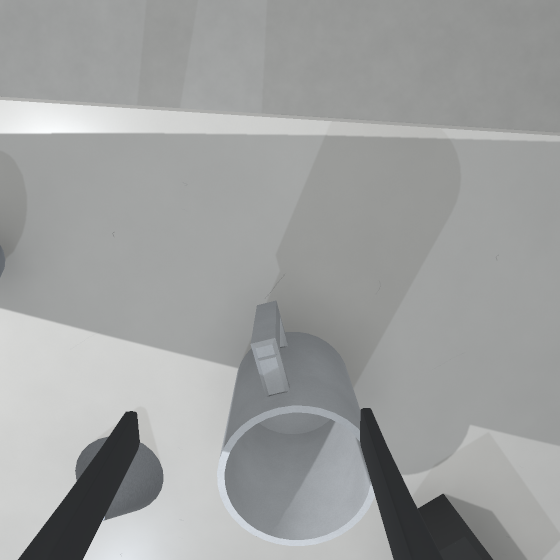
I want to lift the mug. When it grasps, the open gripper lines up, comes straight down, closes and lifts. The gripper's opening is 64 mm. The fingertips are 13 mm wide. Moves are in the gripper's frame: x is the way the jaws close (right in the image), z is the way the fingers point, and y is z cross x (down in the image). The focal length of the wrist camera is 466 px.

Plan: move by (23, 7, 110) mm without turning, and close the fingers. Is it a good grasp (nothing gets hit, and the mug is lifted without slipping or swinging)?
Yes.

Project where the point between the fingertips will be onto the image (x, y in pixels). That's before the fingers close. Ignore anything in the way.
(307, 321)

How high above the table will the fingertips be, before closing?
55 mm

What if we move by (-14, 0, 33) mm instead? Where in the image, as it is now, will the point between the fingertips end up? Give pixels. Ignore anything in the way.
(215, 376)

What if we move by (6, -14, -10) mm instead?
(268, 397)

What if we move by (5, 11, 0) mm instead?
(268, 460)

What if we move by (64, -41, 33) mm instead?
(441, 261)

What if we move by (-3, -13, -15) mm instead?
(232, 413)

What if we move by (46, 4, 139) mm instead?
(343, 300)

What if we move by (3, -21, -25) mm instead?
(252, 403)

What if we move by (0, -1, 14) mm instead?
(251, 400)
